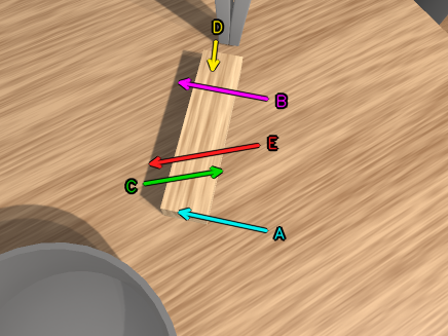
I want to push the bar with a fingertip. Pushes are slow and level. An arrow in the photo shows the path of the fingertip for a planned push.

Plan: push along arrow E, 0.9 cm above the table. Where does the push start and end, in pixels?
From [258, 145] to [151, 163]

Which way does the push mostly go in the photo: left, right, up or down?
left

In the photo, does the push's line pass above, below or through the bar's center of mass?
Below it

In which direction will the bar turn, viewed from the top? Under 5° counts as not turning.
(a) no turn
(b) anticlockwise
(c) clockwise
c
